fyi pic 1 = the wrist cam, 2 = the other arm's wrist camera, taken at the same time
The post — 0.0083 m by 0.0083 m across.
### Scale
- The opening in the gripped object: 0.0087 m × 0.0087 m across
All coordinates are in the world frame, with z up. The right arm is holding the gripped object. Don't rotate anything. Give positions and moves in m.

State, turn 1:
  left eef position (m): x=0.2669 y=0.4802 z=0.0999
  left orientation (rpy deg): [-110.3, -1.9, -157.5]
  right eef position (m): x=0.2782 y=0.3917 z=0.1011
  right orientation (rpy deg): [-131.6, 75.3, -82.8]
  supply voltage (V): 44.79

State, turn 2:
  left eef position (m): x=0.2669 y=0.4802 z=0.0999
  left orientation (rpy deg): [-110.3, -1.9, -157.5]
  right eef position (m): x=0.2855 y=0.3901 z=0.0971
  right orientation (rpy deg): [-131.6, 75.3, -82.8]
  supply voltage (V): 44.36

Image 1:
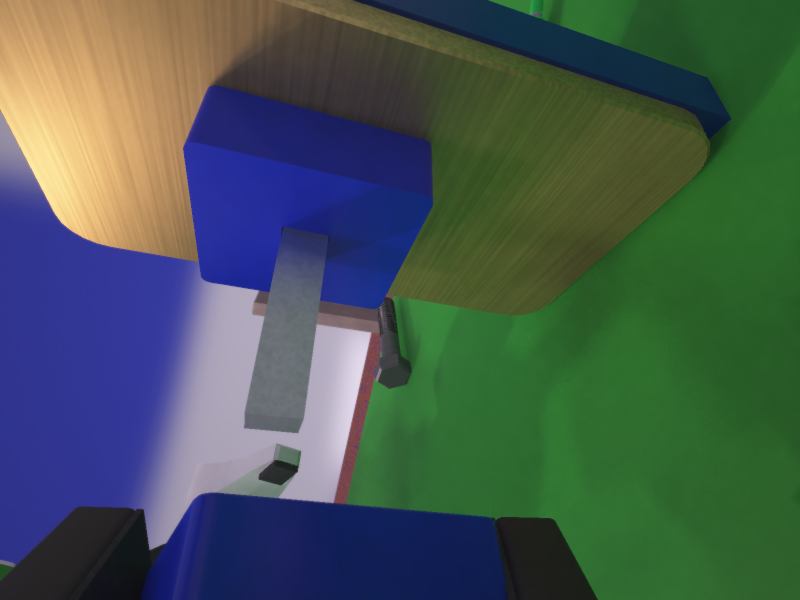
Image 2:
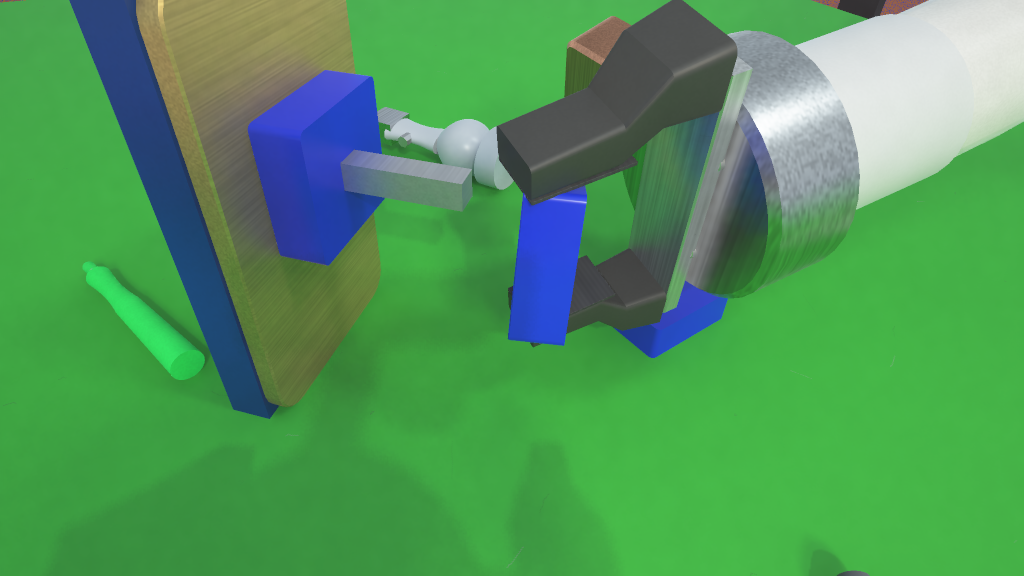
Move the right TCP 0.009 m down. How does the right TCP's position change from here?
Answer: x=0.0000 y=0.0000 z=-0.0090
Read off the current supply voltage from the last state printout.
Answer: 44.36 V
